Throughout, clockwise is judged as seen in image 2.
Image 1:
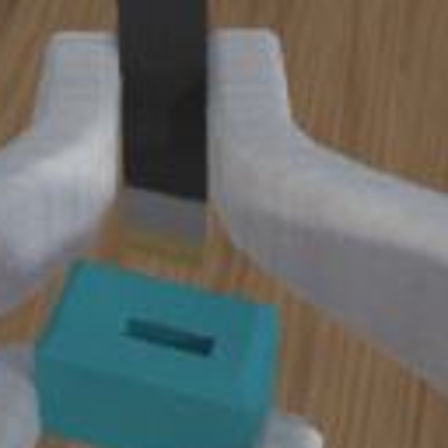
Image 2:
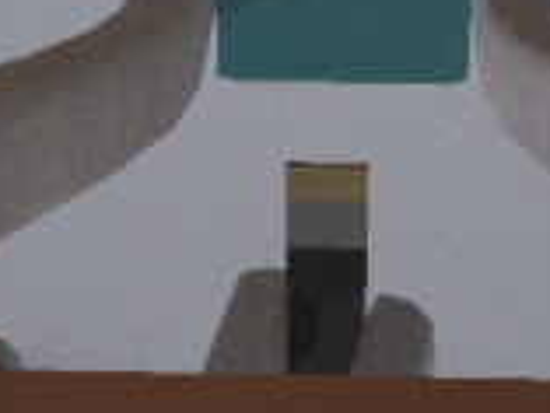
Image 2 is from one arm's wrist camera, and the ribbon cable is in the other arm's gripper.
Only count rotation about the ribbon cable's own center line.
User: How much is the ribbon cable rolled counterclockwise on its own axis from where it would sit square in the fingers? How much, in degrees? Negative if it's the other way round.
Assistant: 16
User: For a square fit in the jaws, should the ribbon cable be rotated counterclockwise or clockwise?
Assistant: clockwise
